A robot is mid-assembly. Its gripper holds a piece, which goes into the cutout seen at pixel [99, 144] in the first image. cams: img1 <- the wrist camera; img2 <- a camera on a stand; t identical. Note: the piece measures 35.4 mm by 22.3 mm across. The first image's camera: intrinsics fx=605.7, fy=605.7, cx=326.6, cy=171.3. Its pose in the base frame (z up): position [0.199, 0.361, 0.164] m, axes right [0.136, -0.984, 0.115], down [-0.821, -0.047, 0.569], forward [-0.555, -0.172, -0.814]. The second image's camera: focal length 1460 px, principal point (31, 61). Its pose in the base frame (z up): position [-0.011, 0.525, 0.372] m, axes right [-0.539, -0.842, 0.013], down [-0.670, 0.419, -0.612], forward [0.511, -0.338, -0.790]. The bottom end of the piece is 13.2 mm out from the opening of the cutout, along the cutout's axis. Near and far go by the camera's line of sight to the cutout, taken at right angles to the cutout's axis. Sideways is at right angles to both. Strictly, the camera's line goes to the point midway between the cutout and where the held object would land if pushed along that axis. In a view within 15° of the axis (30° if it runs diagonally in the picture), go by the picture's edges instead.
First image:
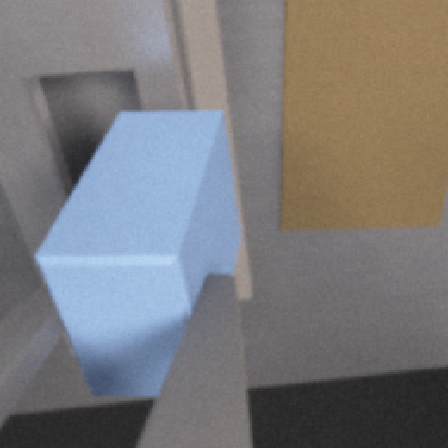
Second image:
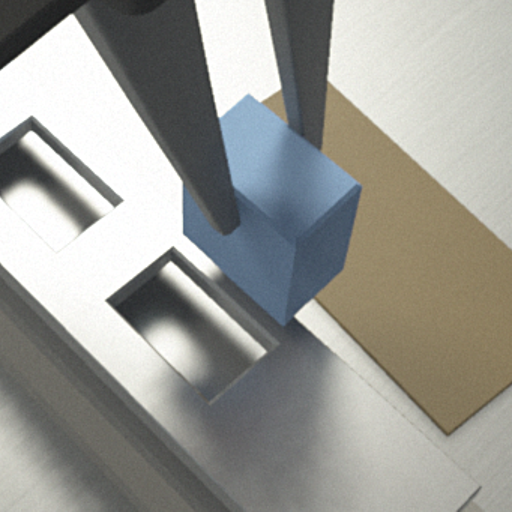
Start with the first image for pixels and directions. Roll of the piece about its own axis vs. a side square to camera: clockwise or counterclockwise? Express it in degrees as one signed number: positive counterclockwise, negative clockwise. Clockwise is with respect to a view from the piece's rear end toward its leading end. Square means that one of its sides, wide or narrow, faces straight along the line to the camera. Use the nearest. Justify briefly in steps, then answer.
Across its leading end, its midline runs from (143, 176) to (228, 175)
Square to the camera, that would run from (143, 161) to (227, 189)
So it's rolled about 24° counterclockwise
So: 24

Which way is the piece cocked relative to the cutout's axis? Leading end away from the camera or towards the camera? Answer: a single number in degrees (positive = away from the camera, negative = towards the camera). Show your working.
If it were straight, the piece would be seen about 35° from end-on
It's seen about 38° from end-on
Its rear end leans 38 - 35 = 3° away from the camera, so its leading end points towards the camera
So: -3

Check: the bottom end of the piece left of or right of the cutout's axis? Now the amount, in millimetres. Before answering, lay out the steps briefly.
Leading end at (185, 175), cutout at (99, 144)
Gap along the axis ≈ 13.2 mm
Pushed straight in, it lands at (189, 145)
Its miss has a component of 88.3 px right
Scale that way ≈ 4.22 px/mm
Offset = 88.3 / 4.22 = 20.9 mm
So: 20.9 mm right
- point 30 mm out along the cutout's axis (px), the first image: (71, 222)
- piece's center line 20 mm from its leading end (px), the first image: (166, 232)
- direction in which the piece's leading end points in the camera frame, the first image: [0.01, -0.58, 0.82]
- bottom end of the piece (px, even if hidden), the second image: (261, 253)
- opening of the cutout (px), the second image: (190, 321)
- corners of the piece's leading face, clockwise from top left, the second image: (187, 236), (241, 188), (337, 270), (282, 322)
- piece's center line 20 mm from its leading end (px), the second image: (265, 218)
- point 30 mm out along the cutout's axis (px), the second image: (203, 263)
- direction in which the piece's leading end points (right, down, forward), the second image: [0.08, 0.54, 0.84]
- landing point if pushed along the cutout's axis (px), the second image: (254, 278)

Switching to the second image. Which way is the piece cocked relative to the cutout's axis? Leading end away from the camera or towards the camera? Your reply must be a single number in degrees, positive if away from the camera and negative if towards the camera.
6

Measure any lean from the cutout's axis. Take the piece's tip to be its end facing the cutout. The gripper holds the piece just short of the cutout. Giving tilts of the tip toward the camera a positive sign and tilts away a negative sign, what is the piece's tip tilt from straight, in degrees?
-6°

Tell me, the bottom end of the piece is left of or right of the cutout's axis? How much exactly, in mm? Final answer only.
13.3 mm right

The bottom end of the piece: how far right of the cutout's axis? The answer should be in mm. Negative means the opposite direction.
13.3
